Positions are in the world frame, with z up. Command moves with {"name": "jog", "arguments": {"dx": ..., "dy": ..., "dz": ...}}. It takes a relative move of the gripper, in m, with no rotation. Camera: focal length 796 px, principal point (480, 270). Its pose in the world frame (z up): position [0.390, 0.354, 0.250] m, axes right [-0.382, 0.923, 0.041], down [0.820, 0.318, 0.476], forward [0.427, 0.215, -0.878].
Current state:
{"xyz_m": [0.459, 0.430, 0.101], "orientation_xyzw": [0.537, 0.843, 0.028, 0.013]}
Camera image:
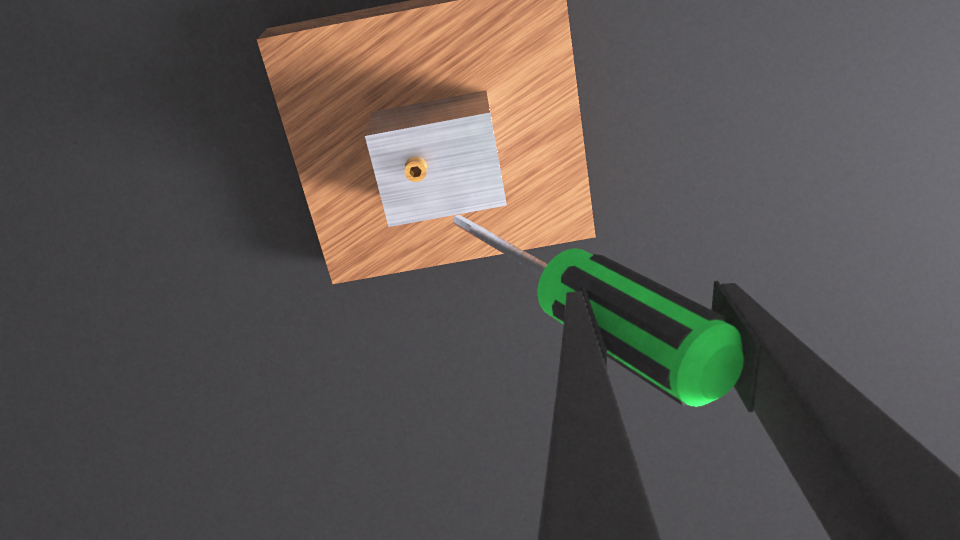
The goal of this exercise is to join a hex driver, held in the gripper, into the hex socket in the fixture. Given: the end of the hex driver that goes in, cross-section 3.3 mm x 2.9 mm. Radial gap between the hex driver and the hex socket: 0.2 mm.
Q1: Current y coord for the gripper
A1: 0.430 m
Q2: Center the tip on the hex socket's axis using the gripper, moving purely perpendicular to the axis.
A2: {"name": "jog", "arguments": {"dx": -0.009, "dy": -0.016, "dz": 0.000}}
